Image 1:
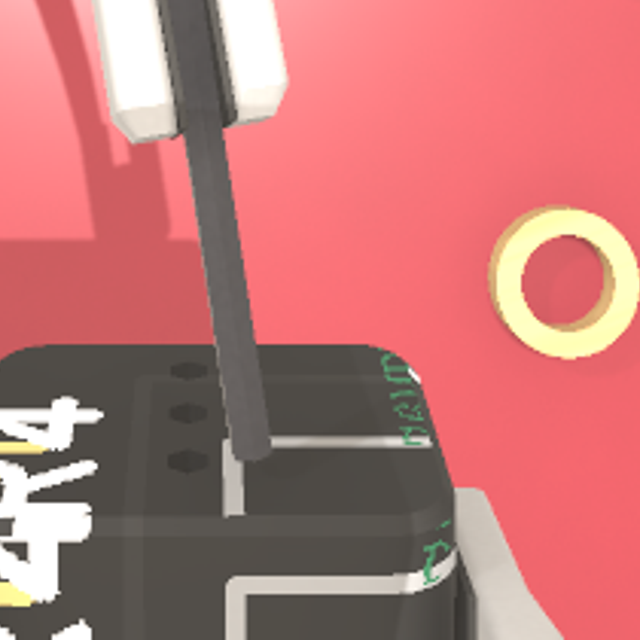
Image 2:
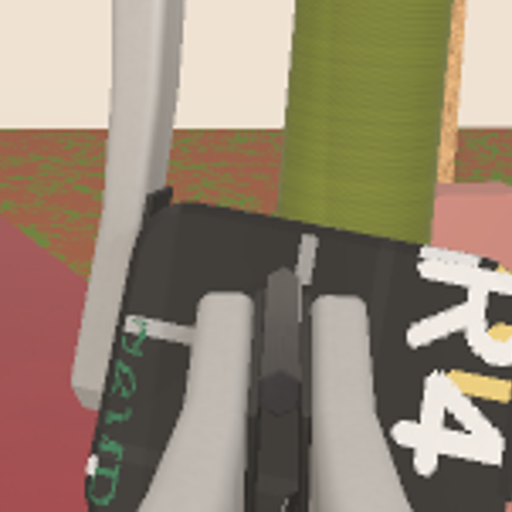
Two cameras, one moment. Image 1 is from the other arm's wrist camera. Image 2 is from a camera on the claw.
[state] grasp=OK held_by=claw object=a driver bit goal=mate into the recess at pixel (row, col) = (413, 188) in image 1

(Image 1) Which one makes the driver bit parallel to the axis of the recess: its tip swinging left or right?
left
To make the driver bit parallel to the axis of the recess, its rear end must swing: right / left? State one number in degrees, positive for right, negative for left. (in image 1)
+9
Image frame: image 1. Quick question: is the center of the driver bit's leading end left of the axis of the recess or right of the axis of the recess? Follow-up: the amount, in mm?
4.8 mm right
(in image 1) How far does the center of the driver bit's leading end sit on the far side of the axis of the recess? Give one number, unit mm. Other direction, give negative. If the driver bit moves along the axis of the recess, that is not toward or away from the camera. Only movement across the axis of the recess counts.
-10.2
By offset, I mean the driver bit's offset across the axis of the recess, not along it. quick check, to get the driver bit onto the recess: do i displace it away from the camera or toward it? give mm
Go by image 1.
away from the camera, 10.2 mm
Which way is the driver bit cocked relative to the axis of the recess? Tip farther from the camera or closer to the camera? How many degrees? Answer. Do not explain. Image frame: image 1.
8° closer
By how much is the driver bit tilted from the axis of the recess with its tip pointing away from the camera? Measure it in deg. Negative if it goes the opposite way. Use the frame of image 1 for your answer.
-8
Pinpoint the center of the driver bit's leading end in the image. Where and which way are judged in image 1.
(252, 454)
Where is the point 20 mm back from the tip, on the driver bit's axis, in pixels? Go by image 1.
(210, 179)
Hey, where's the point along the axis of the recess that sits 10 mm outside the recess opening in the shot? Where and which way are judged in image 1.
(187, 292)
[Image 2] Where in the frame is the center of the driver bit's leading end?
(283, 285)
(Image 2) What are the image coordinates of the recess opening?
(316, 418)
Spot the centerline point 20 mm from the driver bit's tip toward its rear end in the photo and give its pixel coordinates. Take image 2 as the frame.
(281, 336)
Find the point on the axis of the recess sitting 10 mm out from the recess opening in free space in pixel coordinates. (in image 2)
(303, 429)
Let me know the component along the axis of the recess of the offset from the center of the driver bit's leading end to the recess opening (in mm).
2.1
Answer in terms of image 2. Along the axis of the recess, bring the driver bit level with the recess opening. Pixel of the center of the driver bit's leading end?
(286, 284)
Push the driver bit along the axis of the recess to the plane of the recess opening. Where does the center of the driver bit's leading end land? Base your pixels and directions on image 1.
(252, 481)
